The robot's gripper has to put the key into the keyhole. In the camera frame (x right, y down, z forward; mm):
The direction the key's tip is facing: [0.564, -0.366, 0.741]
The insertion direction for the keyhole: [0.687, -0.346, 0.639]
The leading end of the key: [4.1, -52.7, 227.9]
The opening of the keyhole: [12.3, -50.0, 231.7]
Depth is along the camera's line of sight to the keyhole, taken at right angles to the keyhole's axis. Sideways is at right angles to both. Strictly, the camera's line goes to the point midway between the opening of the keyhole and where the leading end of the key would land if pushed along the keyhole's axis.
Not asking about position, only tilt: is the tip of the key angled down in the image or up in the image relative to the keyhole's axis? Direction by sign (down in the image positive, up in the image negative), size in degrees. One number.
-1.9

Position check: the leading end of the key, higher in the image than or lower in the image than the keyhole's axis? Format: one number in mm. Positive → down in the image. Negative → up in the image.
-5.7

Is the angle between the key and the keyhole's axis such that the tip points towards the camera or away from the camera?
away

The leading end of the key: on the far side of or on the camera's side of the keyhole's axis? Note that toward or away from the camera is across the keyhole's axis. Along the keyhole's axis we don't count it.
far side
